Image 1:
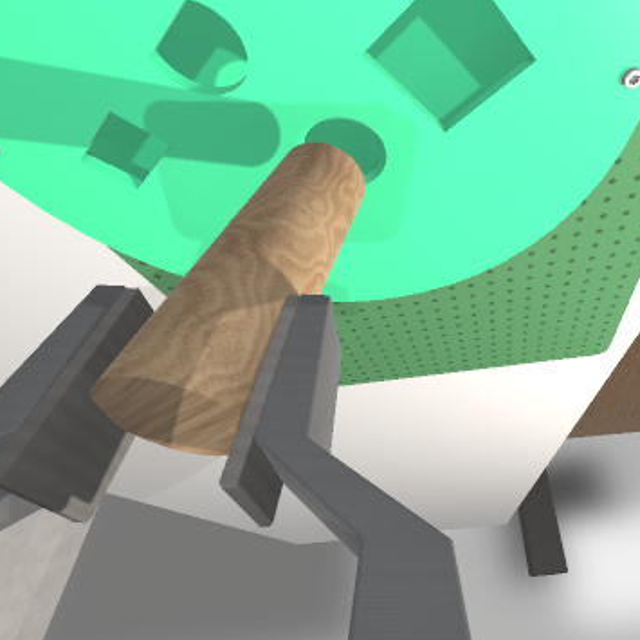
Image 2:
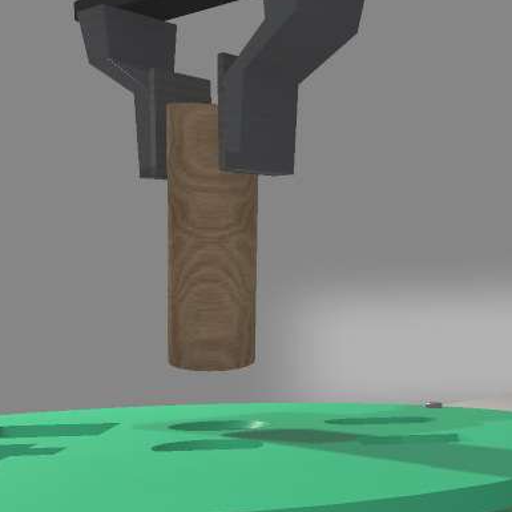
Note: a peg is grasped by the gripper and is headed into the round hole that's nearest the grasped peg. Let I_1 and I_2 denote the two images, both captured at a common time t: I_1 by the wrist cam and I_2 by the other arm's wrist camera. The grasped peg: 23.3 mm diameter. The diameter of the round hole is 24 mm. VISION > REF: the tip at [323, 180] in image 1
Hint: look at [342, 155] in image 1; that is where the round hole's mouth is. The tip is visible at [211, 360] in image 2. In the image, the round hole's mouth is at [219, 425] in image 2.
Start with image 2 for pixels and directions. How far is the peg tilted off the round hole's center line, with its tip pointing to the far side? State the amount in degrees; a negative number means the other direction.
14

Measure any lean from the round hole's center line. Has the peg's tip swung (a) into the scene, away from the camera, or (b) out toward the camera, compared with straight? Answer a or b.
a

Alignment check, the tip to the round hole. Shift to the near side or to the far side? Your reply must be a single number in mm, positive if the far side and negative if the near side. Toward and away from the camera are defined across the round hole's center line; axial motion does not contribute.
5.4

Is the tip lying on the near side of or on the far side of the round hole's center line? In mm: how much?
near side, 5.4 mm
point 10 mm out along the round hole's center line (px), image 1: [338, 175]
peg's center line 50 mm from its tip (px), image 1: [233, 326]
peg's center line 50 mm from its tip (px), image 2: [213, 174]
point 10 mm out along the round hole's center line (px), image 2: [219, 389]
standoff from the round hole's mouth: 18.2 mm
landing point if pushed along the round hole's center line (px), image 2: [211, 427]
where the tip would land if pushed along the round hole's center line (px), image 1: [331, 141]

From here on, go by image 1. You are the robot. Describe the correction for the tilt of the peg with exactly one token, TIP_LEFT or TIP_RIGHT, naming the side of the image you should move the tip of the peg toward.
TIP_LEFT

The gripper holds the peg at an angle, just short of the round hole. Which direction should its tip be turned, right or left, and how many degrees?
Left, 12 degrees
